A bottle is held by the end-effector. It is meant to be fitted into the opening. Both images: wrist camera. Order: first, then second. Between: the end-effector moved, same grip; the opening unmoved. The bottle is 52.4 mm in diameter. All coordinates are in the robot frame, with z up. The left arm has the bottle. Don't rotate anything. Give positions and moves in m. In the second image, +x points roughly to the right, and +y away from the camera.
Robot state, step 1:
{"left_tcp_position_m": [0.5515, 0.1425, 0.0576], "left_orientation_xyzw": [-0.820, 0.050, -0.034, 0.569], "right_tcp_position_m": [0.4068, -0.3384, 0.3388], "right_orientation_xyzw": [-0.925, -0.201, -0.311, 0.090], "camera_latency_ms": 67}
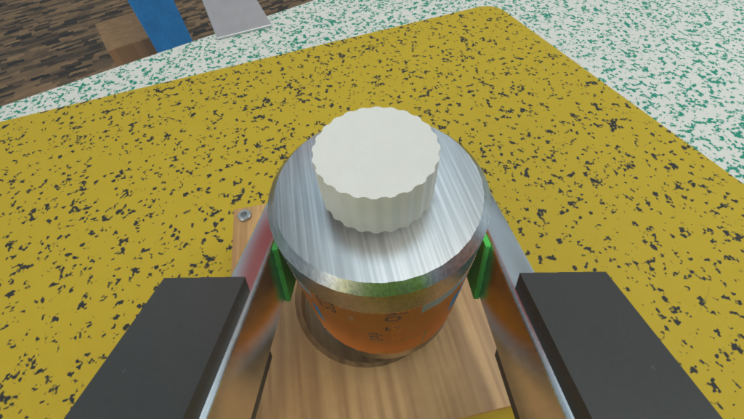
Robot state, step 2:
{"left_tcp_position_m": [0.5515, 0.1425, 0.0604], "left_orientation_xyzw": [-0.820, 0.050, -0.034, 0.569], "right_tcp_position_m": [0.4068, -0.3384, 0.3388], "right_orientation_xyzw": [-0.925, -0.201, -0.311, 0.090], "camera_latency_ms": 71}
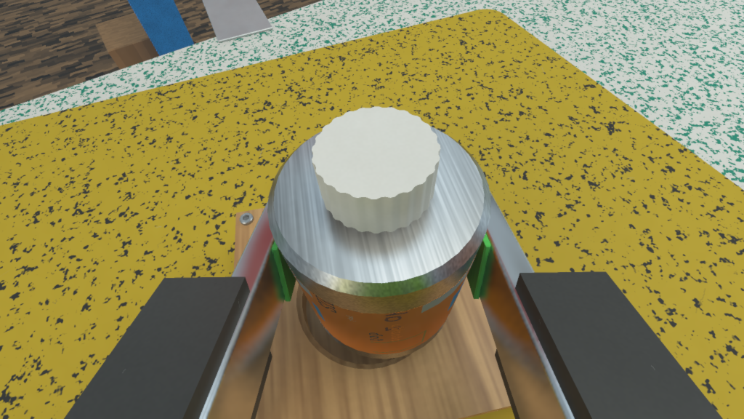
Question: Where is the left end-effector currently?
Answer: [0.5515, 0.1425, 0.0604]
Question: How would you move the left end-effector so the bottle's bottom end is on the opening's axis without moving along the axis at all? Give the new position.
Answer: [0.5456, 0.1457, 0.0604]
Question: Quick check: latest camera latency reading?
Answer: 71 ms
